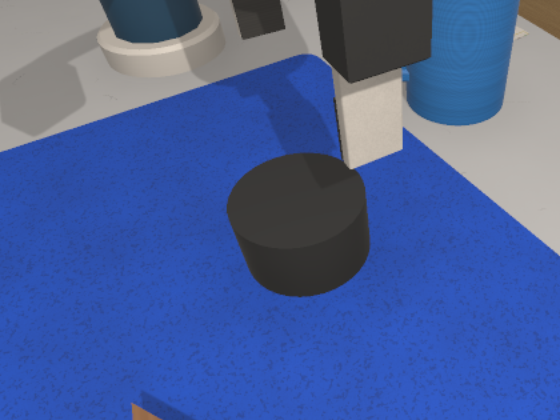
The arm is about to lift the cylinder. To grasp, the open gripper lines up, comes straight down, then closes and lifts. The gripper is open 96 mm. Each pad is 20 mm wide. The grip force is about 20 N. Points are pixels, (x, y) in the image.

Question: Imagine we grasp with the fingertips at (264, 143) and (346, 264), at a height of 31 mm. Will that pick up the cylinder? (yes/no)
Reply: yes
